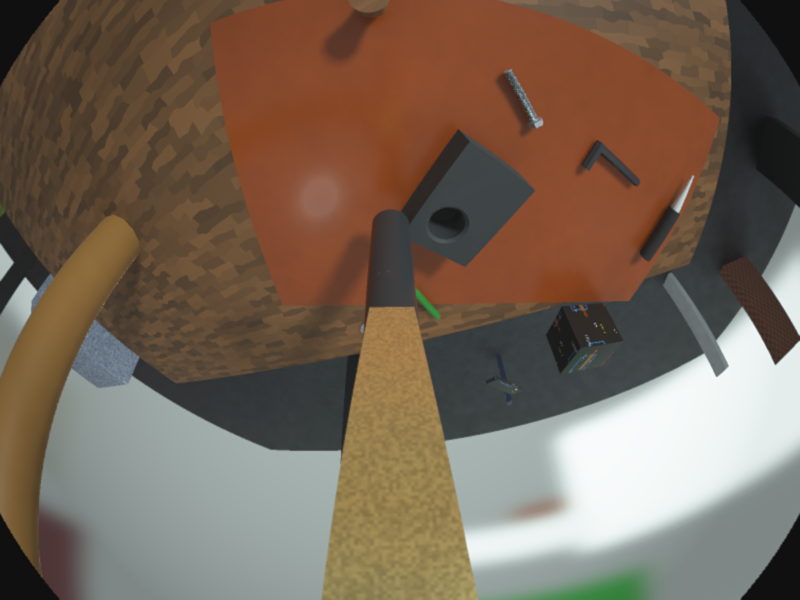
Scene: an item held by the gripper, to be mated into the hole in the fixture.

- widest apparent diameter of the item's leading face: 37 px
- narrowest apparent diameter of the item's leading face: 31 px
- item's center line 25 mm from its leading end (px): [390, 249]

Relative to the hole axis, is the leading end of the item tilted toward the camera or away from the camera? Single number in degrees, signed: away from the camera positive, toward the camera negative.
0.0
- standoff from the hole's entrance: 1.6 mm

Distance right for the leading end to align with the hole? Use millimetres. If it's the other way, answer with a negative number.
35.3
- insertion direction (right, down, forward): [-0.03, -0.74, 0.68]
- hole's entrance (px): [447, 225]
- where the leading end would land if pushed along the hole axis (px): [390, 223]
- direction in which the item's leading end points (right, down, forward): [-0.03, -0.74, 0.68]
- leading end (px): [390, 225]
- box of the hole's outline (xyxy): [428, 209, 466, 241]
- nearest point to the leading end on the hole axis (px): [448, 227]
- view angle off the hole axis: 34.0°

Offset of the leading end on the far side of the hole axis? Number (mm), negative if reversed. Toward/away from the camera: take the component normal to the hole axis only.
-7.7

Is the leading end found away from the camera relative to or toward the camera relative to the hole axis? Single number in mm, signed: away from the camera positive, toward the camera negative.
-7.7
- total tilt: 0.0°
